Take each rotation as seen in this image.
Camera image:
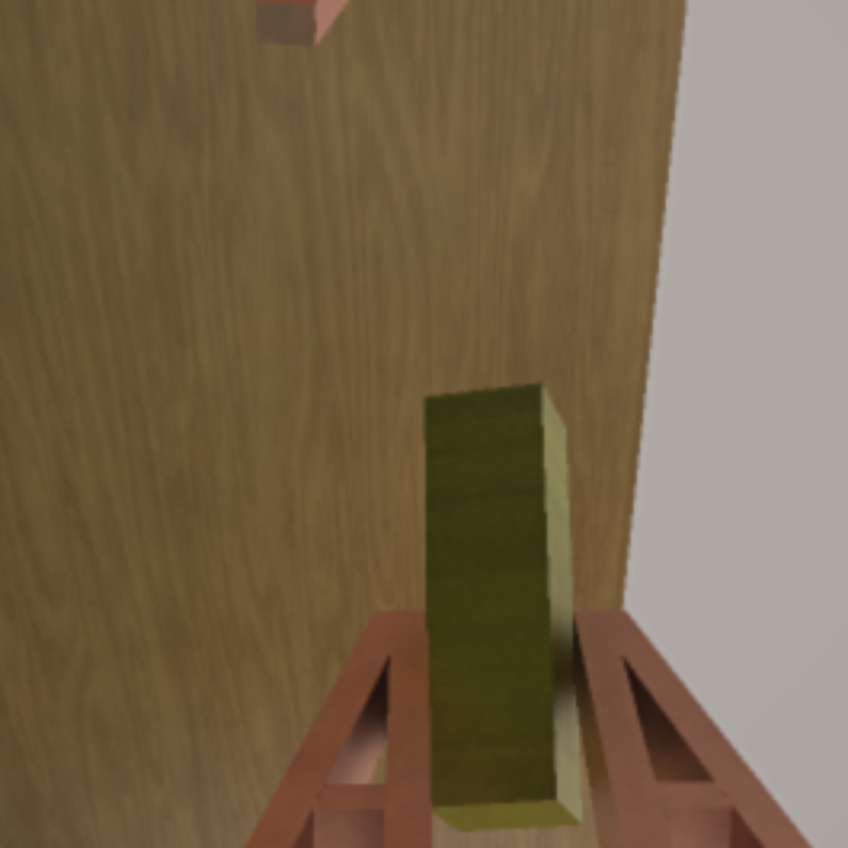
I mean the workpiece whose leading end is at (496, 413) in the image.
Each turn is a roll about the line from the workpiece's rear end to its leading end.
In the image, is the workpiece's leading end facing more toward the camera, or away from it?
away

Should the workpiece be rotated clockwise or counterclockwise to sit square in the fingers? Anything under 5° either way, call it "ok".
clockwise
